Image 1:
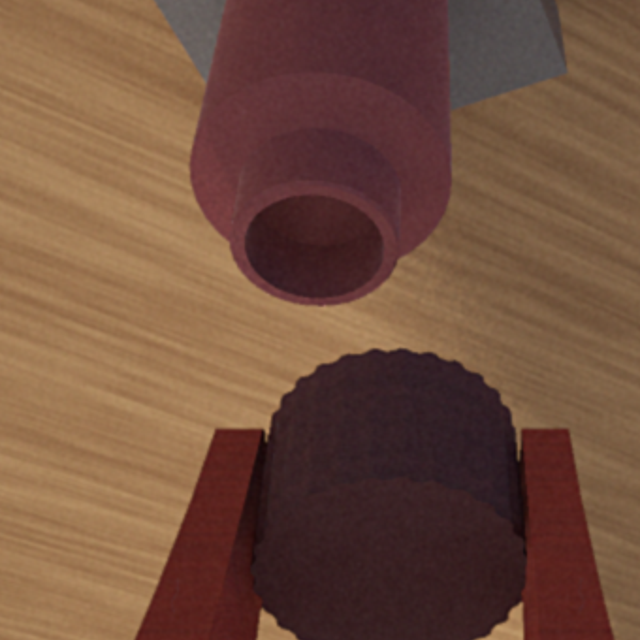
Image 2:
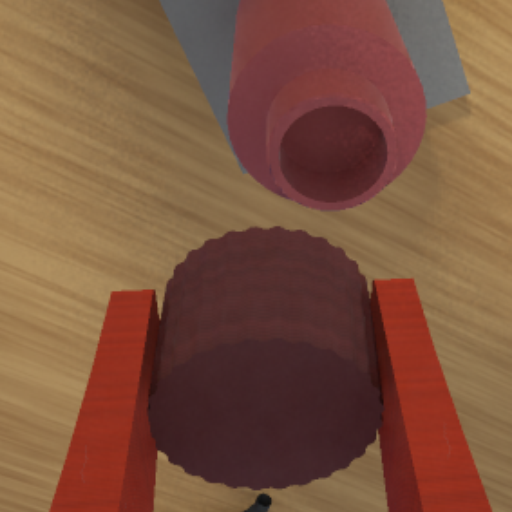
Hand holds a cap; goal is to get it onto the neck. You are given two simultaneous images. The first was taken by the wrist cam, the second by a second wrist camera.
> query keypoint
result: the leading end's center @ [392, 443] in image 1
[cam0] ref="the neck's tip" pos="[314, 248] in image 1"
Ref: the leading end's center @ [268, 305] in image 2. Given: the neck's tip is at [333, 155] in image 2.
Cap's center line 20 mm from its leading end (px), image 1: [391, 564]
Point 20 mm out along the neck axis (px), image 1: [305, 341]
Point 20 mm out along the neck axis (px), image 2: [341, 207]
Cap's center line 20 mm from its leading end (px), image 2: [266, 410]
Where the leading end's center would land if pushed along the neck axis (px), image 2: [267, 174]
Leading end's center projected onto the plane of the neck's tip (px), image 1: [398, 228]
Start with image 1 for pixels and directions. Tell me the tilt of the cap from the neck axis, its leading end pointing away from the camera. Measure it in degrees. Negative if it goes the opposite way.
7.2
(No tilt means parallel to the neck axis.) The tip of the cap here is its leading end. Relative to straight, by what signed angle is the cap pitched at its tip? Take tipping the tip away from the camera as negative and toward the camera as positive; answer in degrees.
-7.2°
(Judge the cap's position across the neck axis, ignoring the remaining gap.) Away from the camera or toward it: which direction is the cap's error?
Toward the camera.
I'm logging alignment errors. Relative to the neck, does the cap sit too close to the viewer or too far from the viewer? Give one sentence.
It sits too close to the viewer.
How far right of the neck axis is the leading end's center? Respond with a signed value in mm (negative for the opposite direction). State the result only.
13
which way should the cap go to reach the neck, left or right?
left
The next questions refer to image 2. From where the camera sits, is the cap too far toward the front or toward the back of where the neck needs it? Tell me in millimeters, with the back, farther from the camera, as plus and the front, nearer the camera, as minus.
+3 mm
